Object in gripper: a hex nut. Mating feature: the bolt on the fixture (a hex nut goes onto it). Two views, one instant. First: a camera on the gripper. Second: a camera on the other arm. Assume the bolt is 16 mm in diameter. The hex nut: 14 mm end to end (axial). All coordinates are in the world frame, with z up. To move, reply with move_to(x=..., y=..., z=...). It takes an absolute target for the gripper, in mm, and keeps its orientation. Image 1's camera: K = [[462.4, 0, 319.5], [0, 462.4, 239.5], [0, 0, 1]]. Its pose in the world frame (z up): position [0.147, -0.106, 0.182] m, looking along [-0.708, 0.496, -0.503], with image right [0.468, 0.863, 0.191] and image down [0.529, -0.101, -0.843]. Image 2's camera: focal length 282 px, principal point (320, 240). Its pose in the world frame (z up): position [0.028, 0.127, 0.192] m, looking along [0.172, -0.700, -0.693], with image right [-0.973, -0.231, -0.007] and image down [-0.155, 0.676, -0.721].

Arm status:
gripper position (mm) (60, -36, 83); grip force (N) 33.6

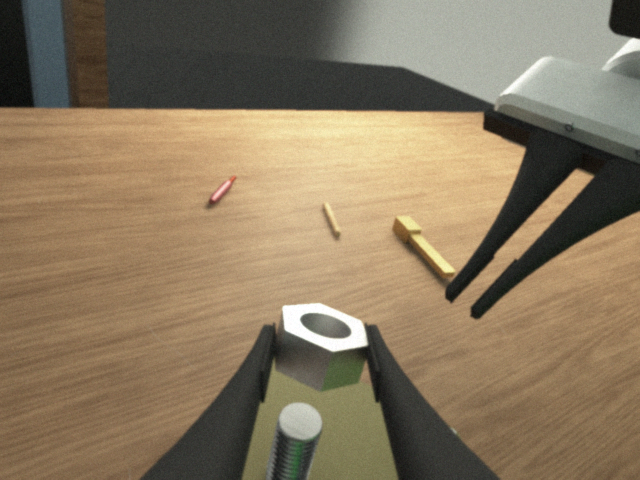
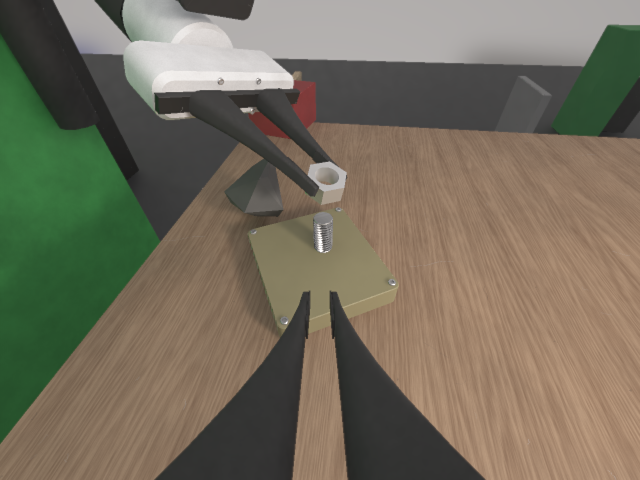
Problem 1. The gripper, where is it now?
(60, -36, 83)
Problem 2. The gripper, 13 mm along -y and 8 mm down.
move_to(x=60, y=-49, z=75)
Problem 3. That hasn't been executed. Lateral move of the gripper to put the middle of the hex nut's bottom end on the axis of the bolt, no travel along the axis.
move_to(x=61, y=-36, z=83)
